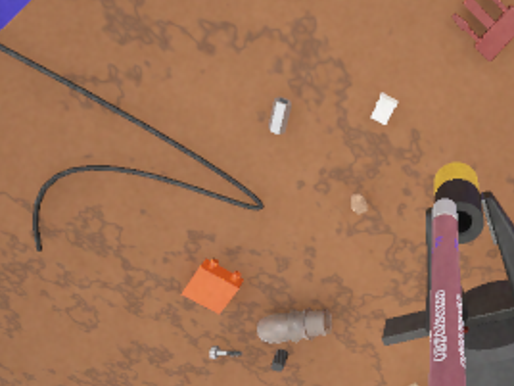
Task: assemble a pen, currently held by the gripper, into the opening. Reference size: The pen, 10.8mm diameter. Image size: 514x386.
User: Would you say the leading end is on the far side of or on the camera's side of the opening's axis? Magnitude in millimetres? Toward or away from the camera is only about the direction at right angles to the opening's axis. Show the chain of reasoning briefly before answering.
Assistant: Leading end at (444, 207), opening at (459, 223)
Gap along the axis ≈ 2.3 mm
Pushed straight in, it lands at (444, 205)
Its miss has a component of 19.5 px towards the camera
Scale that way ≈ 1.83 px/mm
Offset = 19.5 / 1.83 = 10.7 mm
So: Camera's side, 10.7 mm
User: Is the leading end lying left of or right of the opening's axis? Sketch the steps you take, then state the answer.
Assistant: Leading end at (444, 207), opening at (459, 223)
Gap along the axis ≈ 2.3 mm
Pushed straight in, it lands at (444, 205)
Its miss has a component of 13.4 px left
Scale that way ≈ 2.15 px/mm
Offset = 13.4 / 2.15 = 6.2 mm
So: Left
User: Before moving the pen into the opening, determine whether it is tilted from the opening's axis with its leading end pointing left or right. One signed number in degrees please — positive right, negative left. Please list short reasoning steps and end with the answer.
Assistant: Leading end at (444, 207)
50 mm back along its center line: (445, 279)
If it were straight, that would be at (447, 277)
The difference has a component of 1.4 px left
At about 2.71 px/mm, that's 1.4 / 2.71 = 0.5 mm
Its back end leans asin(0.5 / 50) = 1° that way, so its leading end points right
So: 1
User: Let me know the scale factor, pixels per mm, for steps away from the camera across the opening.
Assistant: 1.8
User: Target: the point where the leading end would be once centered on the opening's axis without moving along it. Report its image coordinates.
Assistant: (459, 226)
